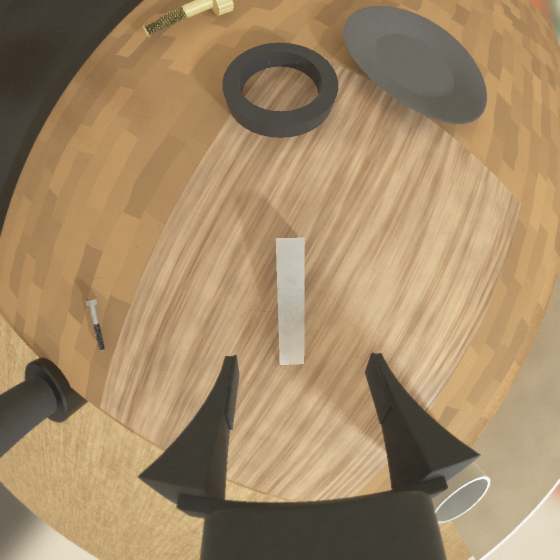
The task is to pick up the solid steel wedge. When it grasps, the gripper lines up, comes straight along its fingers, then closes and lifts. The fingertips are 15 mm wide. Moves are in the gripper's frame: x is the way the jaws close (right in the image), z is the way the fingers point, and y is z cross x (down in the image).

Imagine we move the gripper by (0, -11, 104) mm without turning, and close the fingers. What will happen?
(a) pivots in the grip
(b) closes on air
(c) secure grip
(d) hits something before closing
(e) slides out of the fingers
c

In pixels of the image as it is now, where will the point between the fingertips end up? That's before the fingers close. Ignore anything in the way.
(294, 256)

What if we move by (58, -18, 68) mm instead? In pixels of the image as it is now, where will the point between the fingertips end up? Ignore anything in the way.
(378, 271)

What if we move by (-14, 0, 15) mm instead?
(276, 345)
